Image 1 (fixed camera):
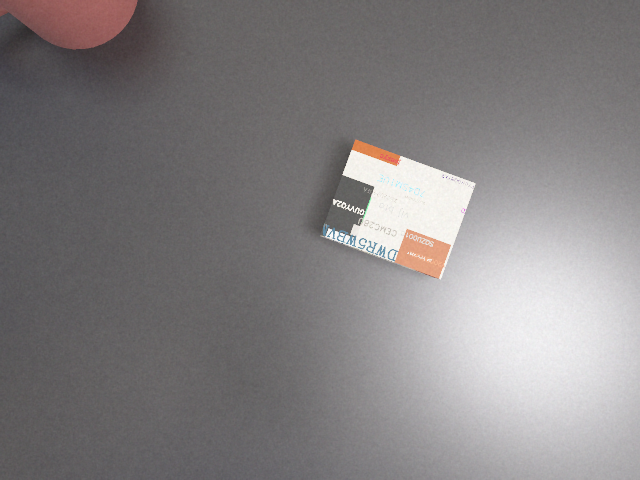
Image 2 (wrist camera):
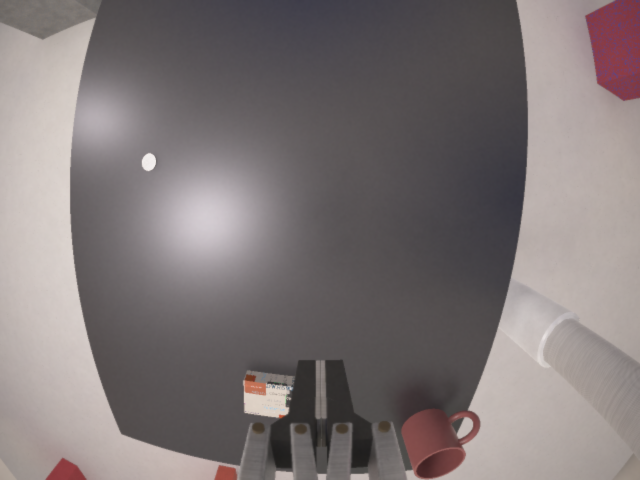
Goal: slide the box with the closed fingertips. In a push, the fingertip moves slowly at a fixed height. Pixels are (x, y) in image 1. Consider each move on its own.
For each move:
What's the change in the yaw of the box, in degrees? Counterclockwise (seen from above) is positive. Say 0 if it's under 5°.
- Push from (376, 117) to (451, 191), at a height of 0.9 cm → -14
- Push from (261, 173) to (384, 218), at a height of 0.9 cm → 7
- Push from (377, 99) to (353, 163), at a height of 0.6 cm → 20
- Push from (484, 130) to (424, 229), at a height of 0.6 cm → -35
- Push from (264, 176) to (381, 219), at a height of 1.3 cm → 7
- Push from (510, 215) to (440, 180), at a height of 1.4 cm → 23
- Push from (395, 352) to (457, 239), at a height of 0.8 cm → 37
